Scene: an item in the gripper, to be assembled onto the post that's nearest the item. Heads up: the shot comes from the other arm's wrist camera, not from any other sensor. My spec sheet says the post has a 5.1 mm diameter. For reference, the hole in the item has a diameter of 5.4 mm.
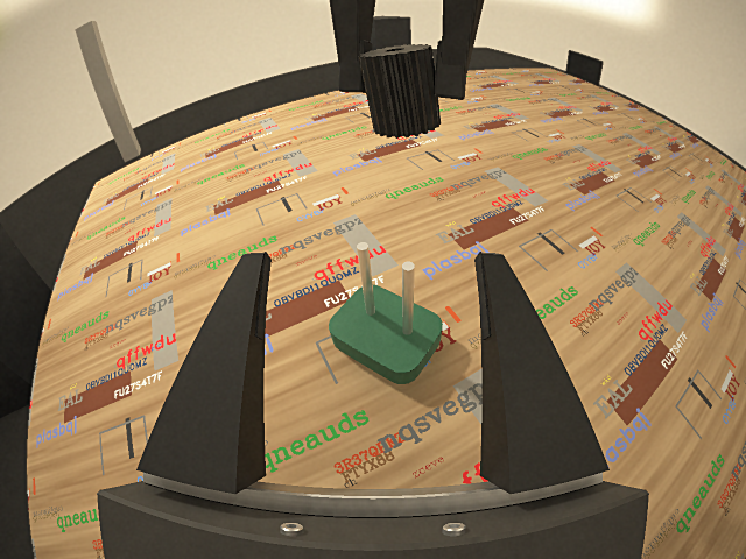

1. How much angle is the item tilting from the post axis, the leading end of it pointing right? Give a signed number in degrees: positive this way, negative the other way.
7
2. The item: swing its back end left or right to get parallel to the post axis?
right
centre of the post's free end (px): [408, 266]
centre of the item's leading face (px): [407, 125]
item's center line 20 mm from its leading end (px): [396, 60]
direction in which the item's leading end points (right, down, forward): [0.18, 0.69, 0.70]
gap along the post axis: 59.2 mm
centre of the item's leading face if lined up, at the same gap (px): [406, 125]
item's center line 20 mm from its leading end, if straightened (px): [405, 60]
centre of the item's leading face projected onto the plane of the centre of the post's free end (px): [408, 265]
